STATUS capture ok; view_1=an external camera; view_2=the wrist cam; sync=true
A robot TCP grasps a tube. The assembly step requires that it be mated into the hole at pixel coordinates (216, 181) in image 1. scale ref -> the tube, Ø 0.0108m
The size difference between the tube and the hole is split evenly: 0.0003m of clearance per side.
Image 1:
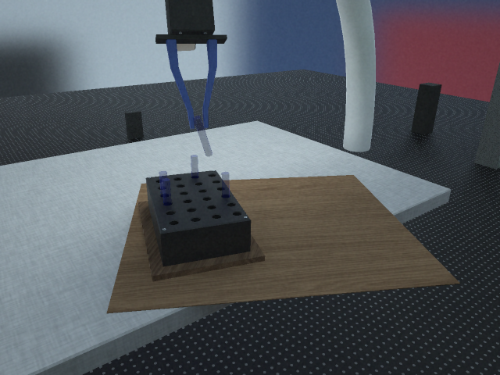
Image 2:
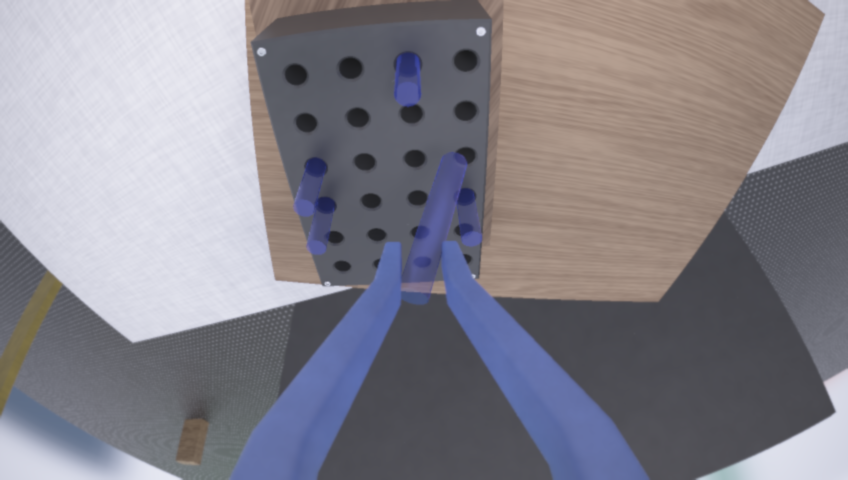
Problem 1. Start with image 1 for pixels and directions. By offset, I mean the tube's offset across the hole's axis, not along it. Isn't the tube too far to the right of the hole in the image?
No

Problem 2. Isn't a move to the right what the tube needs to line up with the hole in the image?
Yes

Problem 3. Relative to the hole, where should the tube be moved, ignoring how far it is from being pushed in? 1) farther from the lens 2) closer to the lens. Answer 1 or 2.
1

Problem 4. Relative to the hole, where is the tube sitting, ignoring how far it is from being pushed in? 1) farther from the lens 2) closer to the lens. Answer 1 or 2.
2

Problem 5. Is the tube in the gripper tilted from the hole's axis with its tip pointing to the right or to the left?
right

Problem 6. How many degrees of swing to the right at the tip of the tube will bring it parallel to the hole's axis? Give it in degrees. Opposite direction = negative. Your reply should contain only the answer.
-14

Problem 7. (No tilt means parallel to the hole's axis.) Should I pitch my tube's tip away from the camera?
No.

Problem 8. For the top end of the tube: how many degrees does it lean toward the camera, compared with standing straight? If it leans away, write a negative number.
+14°
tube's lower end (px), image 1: [209, 154]
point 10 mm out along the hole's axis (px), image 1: [216, 175]
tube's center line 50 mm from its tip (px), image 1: [199, 126]
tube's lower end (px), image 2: [454, 160]
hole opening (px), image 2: [465, 112]
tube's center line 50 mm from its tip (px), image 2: [423, 260]
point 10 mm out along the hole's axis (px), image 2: [468, 121]
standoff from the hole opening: 45 mm
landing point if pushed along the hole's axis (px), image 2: [446, 112]
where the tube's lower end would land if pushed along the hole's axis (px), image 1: [210, 182]

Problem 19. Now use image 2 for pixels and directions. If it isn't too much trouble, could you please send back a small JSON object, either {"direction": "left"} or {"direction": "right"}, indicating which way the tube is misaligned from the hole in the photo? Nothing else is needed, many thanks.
{"direction": "left"}

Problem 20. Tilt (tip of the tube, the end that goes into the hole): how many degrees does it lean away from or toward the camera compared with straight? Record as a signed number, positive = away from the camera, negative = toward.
-7°

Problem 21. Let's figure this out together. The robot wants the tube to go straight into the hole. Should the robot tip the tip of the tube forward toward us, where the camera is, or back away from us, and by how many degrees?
Back away from us, 7 degrees.
